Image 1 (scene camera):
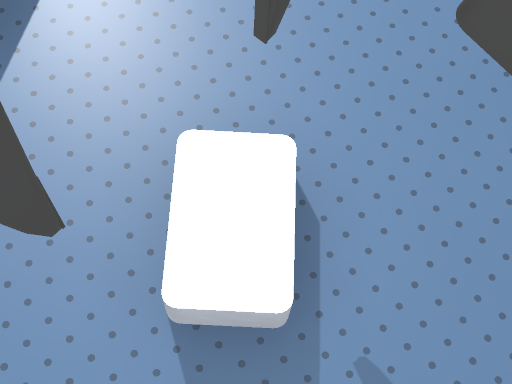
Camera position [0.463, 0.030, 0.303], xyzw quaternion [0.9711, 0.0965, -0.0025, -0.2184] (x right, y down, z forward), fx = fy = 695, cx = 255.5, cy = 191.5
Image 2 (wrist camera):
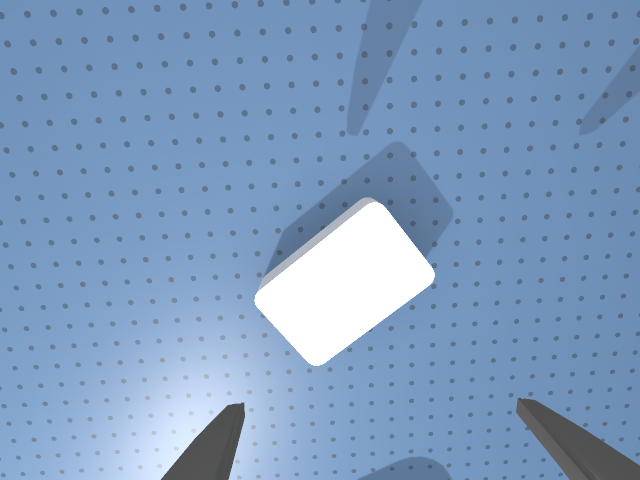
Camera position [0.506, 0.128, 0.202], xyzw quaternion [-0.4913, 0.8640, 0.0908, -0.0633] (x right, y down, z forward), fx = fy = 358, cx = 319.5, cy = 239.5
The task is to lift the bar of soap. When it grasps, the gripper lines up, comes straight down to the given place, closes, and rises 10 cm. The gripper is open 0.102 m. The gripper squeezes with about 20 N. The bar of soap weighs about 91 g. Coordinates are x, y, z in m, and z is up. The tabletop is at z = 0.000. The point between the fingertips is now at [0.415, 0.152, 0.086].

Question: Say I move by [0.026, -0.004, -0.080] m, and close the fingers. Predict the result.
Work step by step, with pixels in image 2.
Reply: Open fingertips: [252, 277] and [428, 275]
Their height above the table: 0.005 m
Way in: clear.
The fingers overlap it by 0.019 m from their tips.
Width at the pads: 0.092 m
Once gripped, the pads press on it about 25° from head-on.
Weight: about 91 g
Center of mass: [342, 280], 0.000 m horizontally from the middle of where it's gripped
The pads can hold that.
Answer: It's held firmly, and lifts cleanly.
